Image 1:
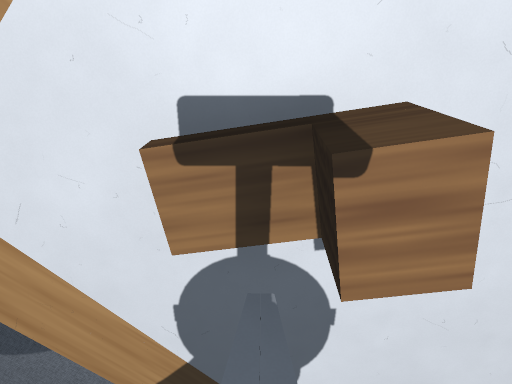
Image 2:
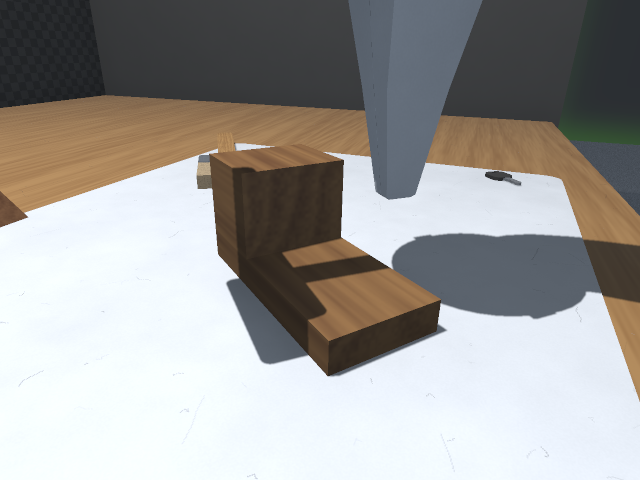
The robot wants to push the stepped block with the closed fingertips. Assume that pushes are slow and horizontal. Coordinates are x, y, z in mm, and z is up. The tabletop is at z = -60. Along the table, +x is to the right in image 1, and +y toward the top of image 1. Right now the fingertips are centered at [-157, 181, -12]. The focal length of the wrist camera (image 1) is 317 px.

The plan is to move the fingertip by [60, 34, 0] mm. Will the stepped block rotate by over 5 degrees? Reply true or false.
true

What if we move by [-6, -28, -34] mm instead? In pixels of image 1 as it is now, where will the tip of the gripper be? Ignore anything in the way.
[249, 299]

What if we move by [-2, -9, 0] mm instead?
[255, 322]
